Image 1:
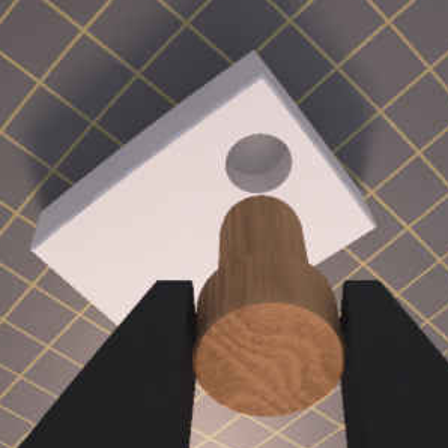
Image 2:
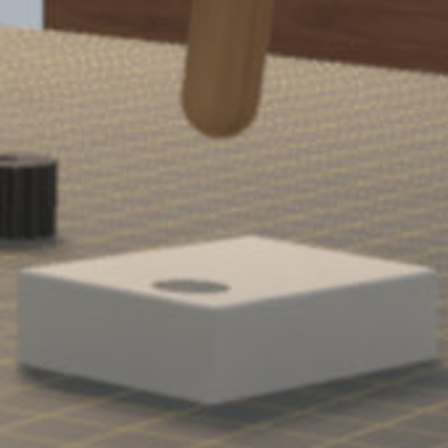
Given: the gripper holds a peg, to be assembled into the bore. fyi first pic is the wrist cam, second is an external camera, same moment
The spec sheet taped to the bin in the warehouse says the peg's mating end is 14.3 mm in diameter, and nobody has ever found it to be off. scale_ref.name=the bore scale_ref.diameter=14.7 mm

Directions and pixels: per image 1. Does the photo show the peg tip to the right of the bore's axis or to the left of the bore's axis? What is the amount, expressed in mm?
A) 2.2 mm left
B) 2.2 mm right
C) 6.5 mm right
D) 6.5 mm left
A
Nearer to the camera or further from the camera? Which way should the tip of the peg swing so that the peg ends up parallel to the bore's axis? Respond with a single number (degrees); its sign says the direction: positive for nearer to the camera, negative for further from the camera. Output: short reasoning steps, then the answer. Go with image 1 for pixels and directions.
If it were straight, the peg would be seen about 32° from end-on
It's seen about 27° from end-on
Its rear end leans 32 - 27 = 5° nearer to the camera, so its tip points further from the camera
So: 5
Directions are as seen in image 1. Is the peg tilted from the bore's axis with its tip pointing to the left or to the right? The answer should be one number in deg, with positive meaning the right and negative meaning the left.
4
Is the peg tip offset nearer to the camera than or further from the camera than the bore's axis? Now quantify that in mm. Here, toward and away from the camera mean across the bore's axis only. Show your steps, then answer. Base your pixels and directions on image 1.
Image 1: tip at [260, 218], bore at [258, 164]
Image 2: tip at [215, 137], bore at [191, 286]
Let g be the gap along the axis, d the offset away from image 1's camera, and s the offset to the right in image 1
s ≈ -2.2 mm
In image 1 it looks 9.5 mm out along the axis: 0.46 g + 0.89 d + 0.01 s = 9.5
In image 2 it looks 27.0 mm out along the axis: 0.98 g + 0.16 d - 0.08 s = 27.0
Solving: g = 28.0 mm, d = -3.8 mm
So: 3.8 mm nearer
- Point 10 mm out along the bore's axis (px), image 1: [264, 185]
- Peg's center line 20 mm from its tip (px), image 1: [264, 276]
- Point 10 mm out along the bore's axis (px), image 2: [192, 232]
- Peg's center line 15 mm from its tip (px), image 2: [226, 54]
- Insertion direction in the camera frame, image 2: [-0.06, 0.96, 0.28]
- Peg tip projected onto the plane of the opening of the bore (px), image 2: [210, 289]
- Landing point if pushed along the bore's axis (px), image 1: [245, 151]
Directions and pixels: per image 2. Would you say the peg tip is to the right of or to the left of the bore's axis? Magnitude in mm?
3.6 mm right
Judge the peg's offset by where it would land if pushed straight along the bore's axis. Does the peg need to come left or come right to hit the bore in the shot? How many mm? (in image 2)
Left, 3.6 mm
